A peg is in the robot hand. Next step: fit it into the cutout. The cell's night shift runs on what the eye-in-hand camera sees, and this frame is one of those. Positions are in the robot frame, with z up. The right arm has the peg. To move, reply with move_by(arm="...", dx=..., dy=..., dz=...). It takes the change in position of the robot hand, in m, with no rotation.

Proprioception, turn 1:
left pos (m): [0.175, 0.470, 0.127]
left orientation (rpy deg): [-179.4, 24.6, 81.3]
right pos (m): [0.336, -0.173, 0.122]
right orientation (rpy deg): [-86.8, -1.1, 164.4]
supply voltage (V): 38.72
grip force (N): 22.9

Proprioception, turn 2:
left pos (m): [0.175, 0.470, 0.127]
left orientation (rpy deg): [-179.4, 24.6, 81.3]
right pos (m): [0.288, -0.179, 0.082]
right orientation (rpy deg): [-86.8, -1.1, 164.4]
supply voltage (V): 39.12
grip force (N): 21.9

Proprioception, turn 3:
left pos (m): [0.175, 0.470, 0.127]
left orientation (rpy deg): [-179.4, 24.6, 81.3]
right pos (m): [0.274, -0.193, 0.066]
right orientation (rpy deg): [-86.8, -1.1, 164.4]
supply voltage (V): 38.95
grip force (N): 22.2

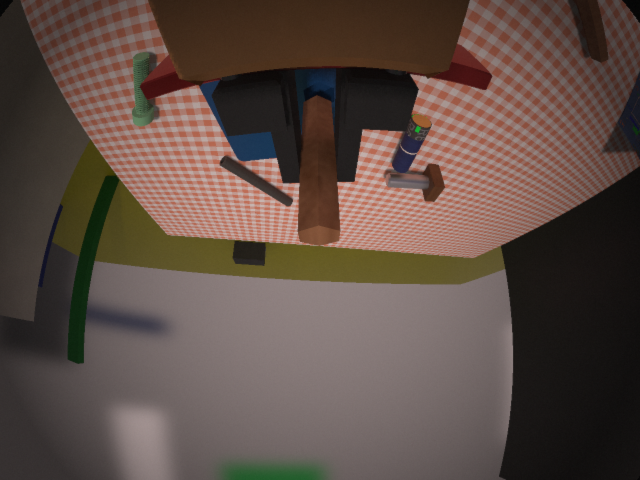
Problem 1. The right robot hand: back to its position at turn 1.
move_by(arm="right", dx=0.062, dy=0.020, dz=0.056)
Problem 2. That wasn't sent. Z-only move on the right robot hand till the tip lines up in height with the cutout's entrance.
move_by(arm="right", dx=0.000, dy=0.000, dz=-0.011)
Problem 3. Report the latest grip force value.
22.2 N
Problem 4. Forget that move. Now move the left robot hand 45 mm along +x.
move_by(arm="left", dx=0.045, dy=0.000, dz=0.000)
